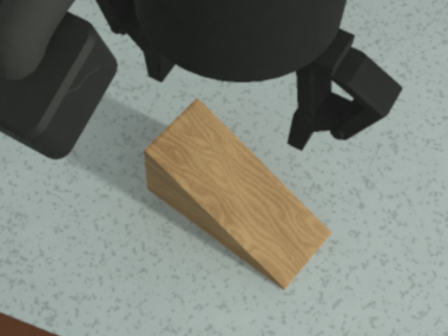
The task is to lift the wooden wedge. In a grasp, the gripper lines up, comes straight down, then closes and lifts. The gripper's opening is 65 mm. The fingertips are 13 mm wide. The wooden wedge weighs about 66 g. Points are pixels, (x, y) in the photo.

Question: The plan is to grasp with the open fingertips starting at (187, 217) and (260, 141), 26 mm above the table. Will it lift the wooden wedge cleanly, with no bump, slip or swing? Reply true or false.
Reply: true
